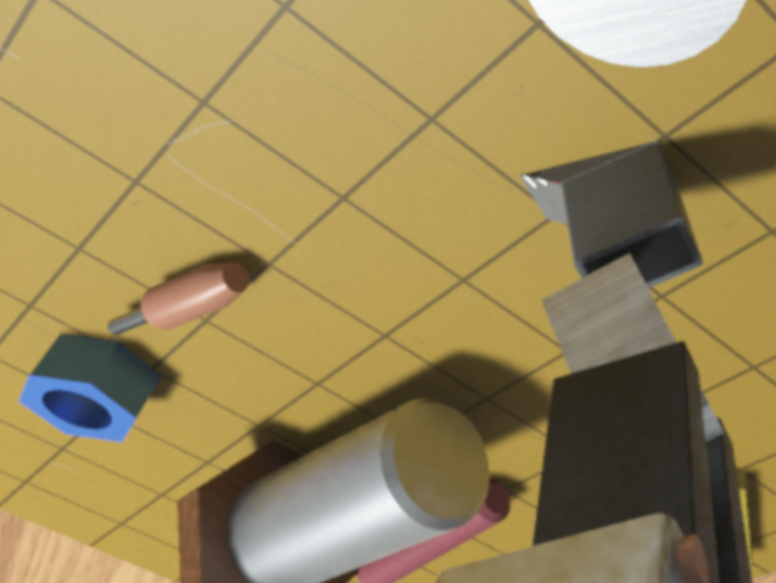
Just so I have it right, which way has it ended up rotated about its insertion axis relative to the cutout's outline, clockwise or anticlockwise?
Clockwise

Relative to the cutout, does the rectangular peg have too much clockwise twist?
Yes.

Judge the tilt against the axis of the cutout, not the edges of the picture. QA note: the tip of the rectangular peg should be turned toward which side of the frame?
Right

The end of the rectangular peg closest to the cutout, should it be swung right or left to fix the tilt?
It should be swung right.

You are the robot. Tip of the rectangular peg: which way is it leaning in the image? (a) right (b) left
b

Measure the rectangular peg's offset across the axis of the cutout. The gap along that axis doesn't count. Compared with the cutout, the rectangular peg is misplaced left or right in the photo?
Left

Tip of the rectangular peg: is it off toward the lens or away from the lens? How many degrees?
Toward the lens, 5°

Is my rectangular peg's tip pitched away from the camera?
No.

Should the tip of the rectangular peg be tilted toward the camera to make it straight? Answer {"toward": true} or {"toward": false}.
{"toward": false}
